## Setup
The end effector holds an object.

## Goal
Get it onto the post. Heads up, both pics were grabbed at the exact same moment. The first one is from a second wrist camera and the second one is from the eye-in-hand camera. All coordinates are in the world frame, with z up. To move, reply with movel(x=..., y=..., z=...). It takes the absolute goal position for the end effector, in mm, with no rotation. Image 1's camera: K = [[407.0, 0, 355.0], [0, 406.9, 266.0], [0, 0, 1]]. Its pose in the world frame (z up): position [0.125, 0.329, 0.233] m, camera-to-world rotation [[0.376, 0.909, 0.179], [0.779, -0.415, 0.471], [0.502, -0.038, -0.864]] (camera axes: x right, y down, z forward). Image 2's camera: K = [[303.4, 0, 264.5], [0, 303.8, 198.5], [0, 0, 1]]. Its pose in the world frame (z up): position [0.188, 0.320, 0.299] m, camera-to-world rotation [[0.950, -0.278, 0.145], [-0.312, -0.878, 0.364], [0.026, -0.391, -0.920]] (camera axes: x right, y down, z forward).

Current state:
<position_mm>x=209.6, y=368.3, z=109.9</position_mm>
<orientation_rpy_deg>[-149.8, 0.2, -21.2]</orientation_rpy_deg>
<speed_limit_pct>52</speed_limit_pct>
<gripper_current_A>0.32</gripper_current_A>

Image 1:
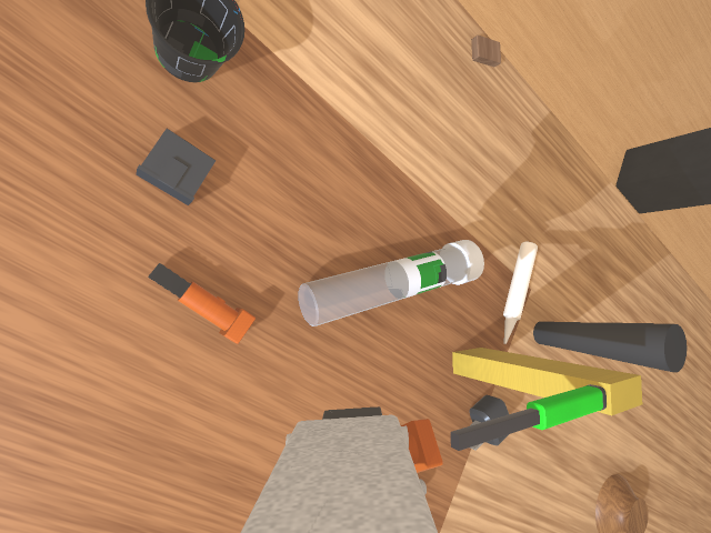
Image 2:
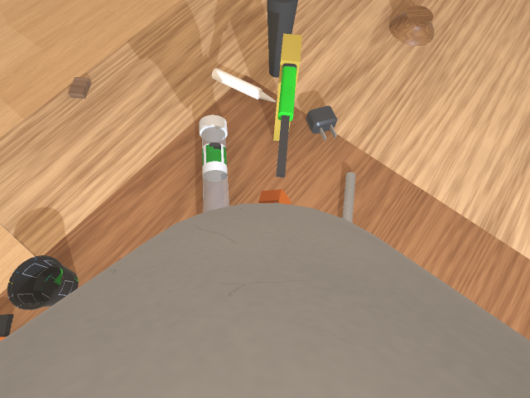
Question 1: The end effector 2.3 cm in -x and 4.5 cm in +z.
movel(x=186.6, y=368.3, z=154.9)
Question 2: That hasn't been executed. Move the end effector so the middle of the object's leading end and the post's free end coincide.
movel(x=217.5, y=382.0, z=110.5)
